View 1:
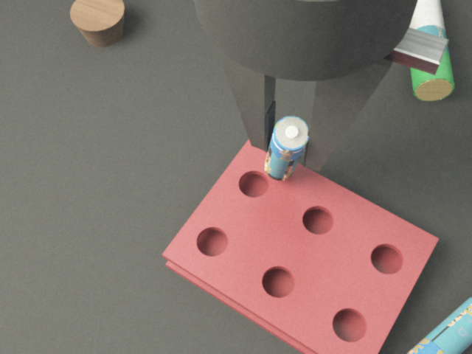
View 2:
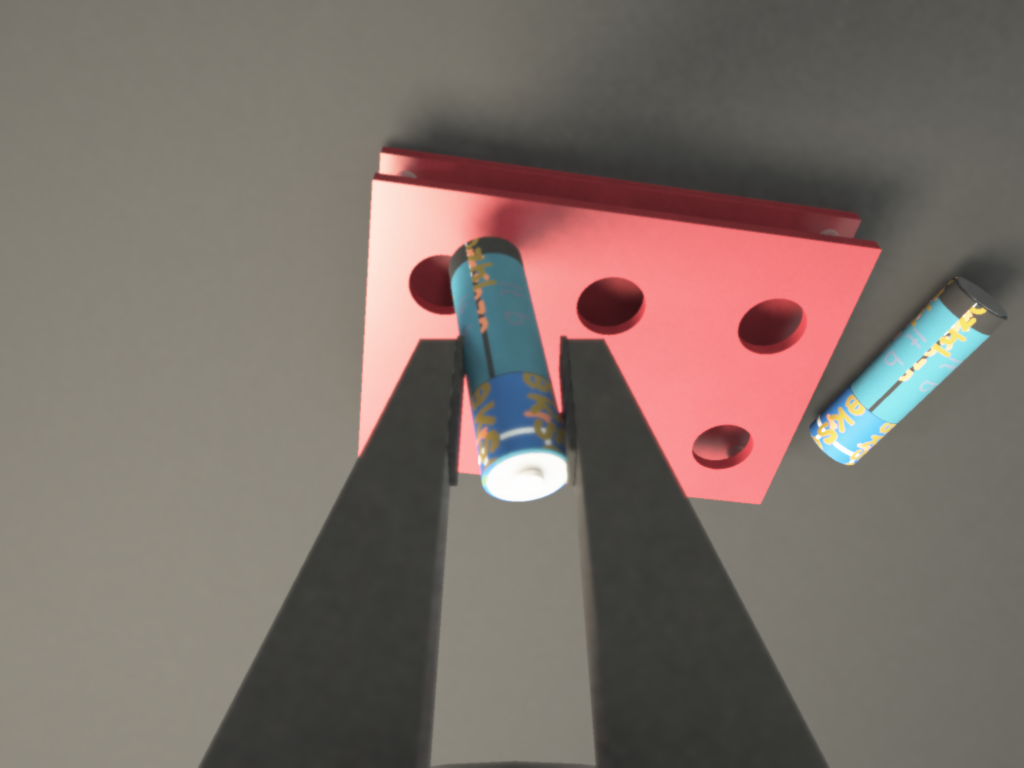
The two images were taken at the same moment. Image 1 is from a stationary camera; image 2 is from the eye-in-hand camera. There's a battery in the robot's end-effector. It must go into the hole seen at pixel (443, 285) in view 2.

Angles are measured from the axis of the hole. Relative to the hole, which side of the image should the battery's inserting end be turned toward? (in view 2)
Right
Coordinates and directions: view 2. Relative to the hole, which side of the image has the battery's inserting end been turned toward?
Left
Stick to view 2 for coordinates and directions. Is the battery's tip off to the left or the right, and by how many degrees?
The left, 10°
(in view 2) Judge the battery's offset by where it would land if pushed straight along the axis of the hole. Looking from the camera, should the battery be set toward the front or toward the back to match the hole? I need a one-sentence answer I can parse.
It should be set toward the back.
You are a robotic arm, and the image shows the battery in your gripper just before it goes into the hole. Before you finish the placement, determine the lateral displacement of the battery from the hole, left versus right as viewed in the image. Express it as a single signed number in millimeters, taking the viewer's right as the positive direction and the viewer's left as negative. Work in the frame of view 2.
+7.9 mm
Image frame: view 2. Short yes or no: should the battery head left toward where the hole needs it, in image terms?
Yes
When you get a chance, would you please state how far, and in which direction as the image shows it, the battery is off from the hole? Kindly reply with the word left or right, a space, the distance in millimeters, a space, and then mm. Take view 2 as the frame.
right 7.9 mm
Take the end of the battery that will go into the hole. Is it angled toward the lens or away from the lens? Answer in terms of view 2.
Toward the lens
